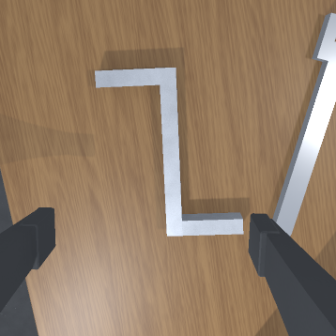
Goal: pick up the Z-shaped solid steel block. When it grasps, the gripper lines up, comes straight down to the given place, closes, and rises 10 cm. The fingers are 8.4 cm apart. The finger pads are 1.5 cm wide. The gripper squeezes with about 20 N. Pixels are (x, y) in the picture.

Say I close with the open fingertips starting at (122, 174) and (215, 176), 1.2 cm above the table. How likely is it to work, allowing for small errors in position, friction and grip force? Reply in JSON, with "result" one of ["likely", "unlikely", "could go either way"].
{"result": "could go either way"}
